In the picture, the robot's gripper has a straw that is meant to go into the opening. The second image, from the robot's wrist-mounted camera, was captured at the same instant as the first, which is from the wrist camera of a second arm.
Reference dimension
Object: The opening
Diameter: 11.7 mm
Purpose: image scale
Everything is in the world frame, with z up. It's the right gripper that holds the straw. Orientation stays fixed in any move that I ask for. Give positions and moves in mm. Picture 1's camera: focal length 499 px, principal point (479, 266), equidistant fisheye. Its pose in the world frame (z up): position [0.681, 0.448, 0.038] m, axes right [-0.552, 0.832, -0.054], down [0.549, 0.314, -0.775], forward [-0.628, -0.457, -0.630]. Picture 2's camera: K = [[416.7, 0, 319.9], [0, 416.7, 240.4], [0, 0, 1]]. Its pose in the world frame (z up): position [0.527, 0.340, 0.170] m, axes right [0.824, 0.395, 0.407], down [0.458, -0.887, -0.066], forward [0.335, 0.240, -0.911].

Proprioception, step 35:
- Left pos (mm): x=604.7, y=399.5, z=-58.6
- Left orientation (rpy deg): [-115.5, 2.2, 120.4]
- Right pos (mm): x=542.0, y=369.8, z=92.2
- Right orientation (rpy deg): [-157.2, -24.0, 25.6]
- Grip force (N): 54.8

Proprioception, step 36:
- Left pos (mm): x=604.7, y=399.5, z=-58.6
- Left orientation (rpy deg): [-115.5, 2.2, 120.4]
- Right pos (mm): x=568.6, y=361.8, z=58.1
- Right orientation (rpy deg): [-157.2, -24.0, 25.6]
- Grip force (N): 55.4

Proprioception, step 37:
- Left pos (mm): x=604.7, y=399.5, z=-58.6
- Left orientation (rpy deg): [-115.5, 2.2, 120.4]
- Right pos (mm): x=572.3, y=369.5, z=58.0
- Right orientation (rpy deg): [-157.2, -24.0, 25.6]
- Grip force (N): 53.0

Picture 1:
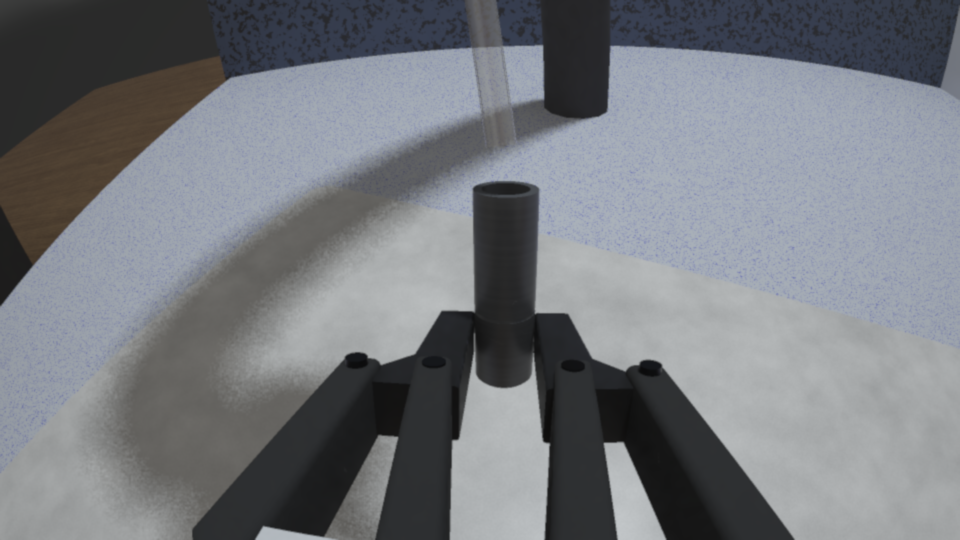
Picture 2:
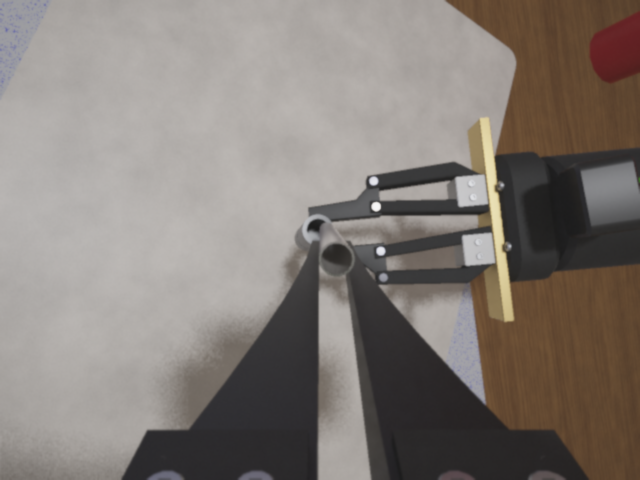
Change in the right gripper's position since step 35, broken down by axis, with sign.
x=30.3, y=-0.3, z=-34.2
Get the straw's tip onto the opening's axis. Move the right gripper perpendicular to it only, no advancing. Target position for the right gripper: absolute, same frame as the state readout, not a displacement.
x=569.5, y=369.1, z=57.2
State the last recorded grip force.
53.0 N
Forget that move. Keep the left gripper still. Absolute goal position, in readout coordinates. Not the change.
x=604.7, y=399.5, z=-58.6
